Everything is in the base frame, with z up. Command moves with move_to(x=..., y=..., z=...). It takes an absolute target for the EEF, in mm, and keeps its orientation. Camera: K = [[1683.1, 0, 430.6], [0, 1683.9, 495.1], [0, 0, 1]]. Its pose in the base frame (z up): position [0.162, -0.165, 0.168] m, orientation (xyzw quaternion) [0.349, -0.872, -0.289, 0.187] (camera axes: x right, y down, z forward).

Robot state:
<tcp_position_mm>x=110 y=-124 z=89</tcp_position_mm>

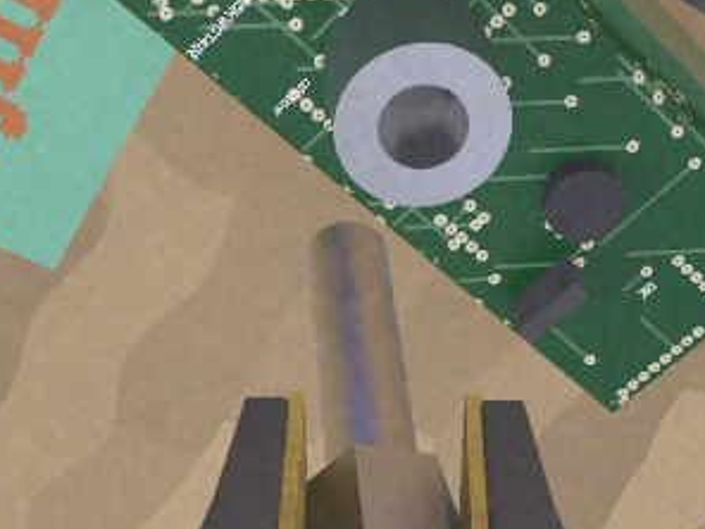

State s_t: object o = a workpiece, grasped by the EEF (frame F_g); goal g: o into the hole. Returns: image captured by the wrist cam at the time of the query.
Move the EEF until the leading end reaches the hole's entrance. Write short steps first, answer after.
Now at x=110 y=-124 z=89
Move by x=-7 y=-4 z=-23
x: 110 - 7 = 103
y: -124 - 4 = -128
z: 89 - 23 = 66
Answer: move_to(x=103, y=-128, z=66)
